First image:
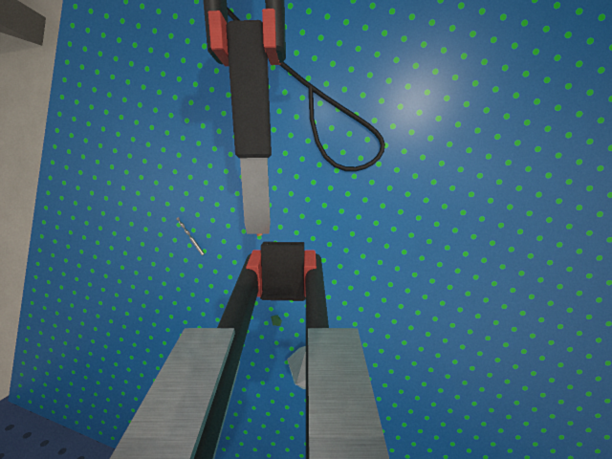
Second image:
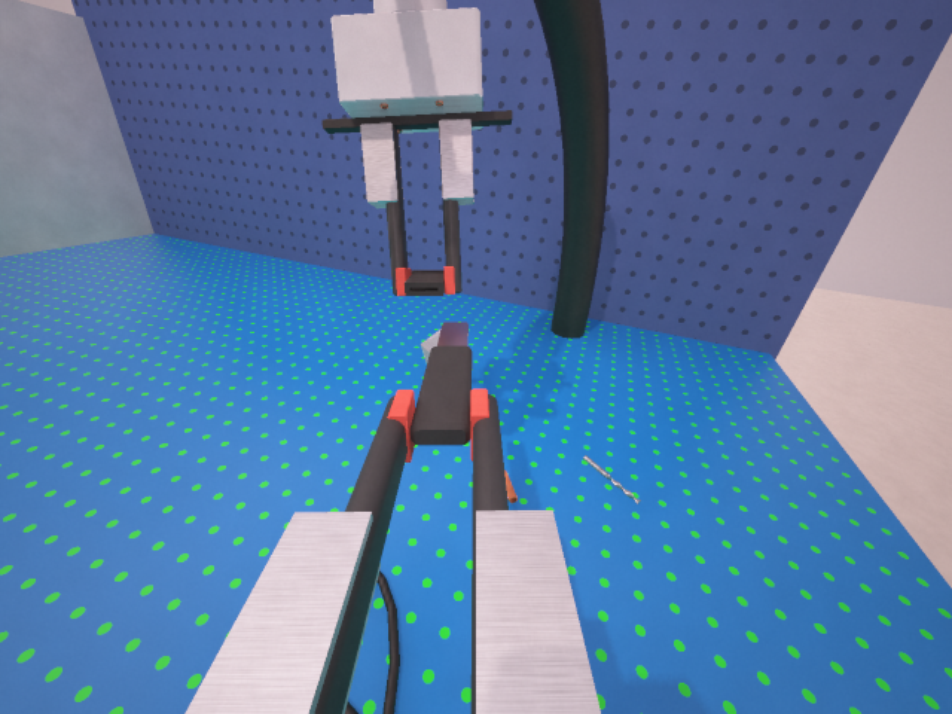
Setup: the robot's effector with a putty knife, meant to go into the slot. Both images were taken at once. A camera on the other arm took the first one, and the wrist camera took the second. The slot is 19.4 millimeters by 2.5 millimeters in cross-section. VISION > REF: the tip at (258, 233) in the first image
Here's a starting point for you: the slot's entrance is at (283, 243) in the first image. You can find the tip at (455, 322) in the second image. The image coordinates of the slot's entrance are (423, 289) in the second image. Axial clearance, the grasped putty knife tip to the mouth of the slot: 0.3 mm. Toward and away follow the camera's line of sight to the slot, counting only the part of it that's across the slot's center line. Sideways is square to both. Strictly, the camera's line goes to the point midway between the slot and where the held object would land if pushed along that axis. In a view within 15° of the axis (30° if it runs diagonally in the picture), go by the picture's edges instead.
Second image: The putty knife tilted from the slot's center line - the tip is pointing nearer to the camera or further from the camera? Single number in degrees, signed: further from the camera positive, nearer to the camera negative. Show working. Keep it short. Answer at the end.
Tip at (455, 322)
50 mm back along its center line: (451, 351)
If it were straight, that would be at (449, 350)
The difference has a component of 0.6 px further from the camera
At about 1.58 px/mm, that's 0.6 / 1.58 = 0.4 mm
Its tail end leans asin(0.4 / 50) = 0° that way
Answer: 0
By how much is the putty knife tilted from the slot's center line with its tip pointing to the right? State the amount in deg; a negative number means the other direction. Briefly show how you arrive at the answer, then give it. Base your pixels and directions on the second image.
Tip at (455, 322)
50 mm back along its center line: (451, 351)
If it were straight, that would be at (449, 350)
The difference has a component of 2.2 px to the right
At about 1.72 px/mm, that's 2.2 / 1.72 = 1.3 mm
Its tail end leans asin(1.3 / 50) = 1° that way, so its tip points to the left
Answer: -1
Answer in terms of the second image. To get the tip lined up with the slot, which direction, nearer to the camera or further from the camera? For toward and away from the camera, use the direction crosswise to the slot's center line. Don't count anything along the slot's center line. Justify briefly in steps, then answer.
The second image: tip at (455, 322), slot at (423, 289)
The first image: tip at (258, 233), slot at (283, 243)
Let g be the gap along the axis, d the offset away from the second image's camera, and s the offset to the right in the second image
s ≈ 28.2 mm
In the second image it looks 7.9 mm out along the axis: 0.28 g + 0.94 d - 0.18 s = 7.9
In the first image it looks 7.6 mm out along the axis: 0.96 g + 0.24 d + 0.14 s = 7.6
Solving: g = 0.4 mm, d = 13.7 mm
Answer: nearer
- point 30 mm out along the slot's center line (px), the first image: (282, 195)
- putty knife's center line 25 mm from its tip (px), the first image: (256, 198)
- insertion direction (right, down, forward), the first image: [-0.01, 0.97, 0.22]
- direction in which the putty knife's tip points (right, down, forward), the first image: [0.01, 0.98, 0.21]
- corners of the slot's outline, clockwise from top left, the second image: (409, 287), (438, 287), (438, 291), (409, 291)
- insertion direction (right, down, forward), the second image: [0.02, -0.41, 0.91]
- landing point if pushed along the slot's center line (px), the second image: (455, 322)
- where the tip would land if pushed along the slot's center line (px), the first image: (258, 234)
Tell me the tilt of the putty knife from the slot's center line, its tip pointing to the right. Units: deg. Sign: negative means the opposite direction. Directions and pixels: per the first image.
1
